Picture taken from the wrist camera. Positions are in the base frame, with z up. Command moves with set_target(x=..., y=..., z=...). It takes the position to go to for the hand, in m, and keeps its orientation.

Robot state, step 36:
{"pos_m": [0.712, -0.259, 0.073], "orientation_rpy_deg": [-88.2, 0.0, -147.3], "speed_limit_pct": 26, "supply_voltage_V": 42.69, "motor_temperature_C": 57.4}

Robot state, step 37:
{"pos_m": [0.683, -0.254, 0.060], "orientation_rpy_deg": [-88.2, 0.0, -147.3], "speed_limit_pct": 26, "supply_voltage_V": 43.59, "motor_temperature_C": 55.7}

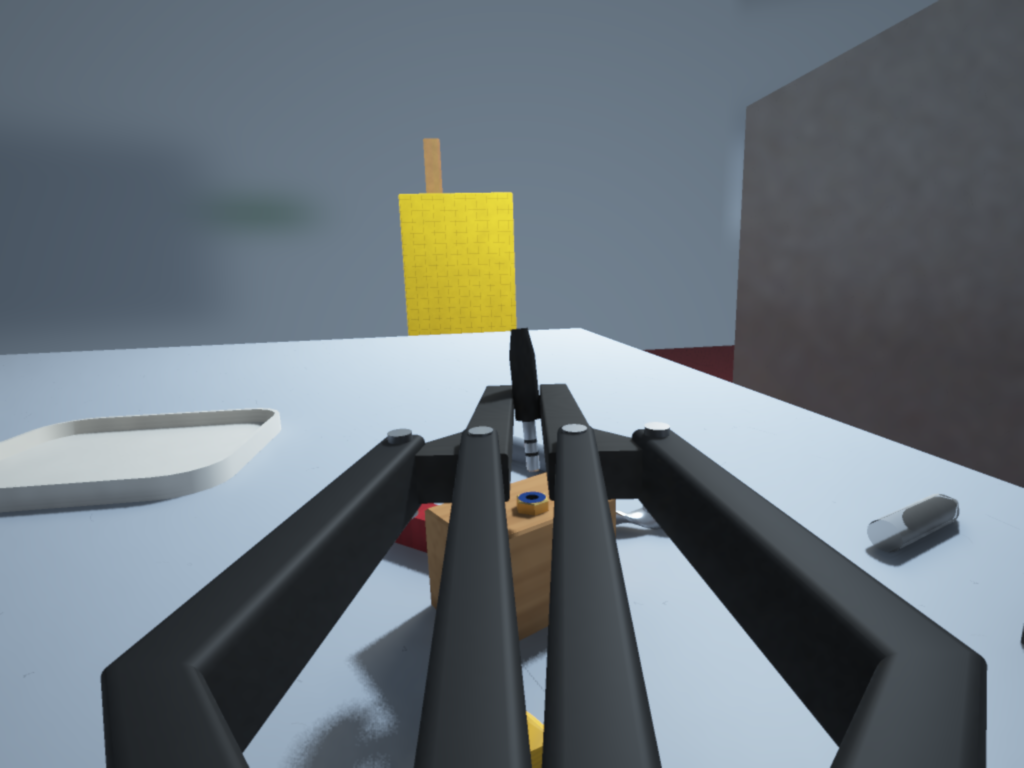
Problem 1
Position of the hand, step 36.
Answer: [0.712, -0.259, 0.073]
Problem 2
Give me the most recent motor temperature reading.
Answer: 55.7 C
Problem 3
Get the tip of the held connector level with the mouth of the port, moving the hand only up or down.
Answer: set_target(x=0.683, y=-0.254, z=0.051)
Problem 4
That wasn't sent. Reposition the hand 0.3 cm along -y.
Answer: set_target(x=0.683, y=-0.257, z=0.060)
